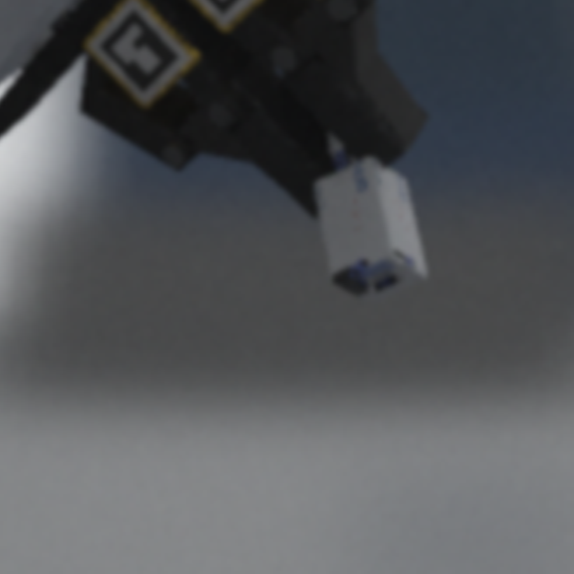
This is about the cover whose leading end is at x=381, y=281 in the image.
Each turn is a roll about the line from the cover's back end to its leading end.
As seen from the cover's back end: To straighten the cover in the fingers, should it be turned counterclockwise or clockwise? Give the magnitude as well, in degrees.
Clockwise, 17°

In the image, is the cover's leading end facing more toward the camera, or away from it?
Toward
